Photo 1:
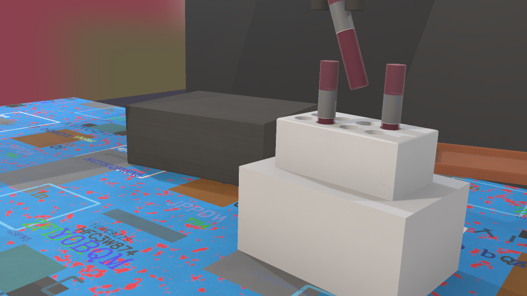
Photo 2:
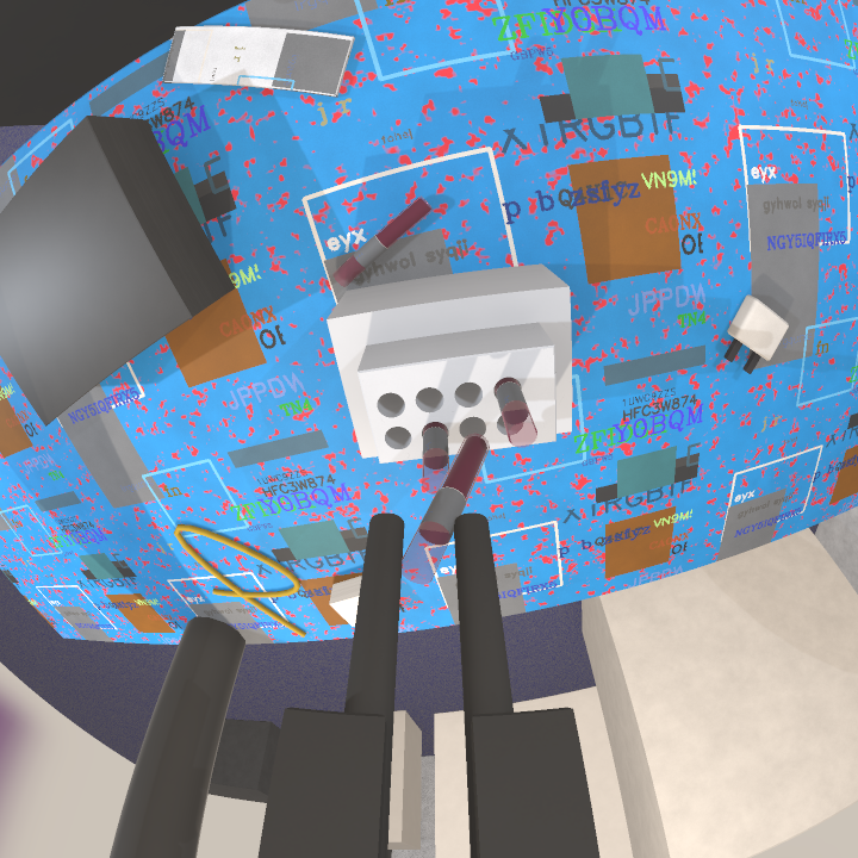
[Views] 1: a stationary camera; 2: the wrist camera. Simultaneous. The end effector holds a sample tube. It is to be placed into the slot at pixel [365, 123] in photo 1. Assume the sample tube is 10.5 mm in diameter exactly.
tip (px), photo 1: (359, 87)
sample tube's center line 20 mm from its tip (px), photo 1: (350, 53)
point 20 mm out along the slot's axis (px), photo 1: (368, 89)
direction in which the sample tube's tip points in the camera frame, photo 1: [0.25, 0.97, 0.03]
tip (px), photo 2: (477, 443)
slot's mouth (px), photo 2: (468, 395)
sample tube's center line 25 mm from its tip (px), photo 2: (457, 484)
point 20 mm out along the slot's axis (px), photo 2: (472, 418)
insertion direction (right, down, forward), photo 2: [0.00, -0.51, 0.86]
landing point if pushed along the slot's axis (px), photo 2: (472, 415)
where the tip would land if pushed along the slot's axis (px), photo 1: (356, 125)

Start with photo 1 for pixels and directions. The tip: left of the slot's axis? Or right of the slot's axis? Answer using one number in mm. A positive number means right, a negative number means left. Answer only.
-4.8

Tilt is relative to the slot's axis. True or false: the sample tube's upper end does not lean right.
true

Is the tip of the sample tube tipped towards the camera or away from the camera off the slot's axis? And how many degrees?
10° towards

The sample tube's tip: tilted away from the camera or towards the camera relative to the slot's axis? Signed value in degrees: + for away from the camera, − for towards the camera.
-10

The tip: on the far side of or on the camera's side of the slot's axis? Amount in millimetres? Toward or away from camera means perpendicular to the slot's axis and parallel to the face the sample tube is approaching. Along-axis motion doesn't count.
8.9 mm to the camera's side

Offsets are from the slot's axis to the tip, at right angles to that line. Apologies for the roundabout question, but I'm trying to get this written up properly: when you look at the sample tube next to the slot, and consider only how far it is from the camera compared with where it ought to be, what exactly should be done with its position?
Move it farther from the camera
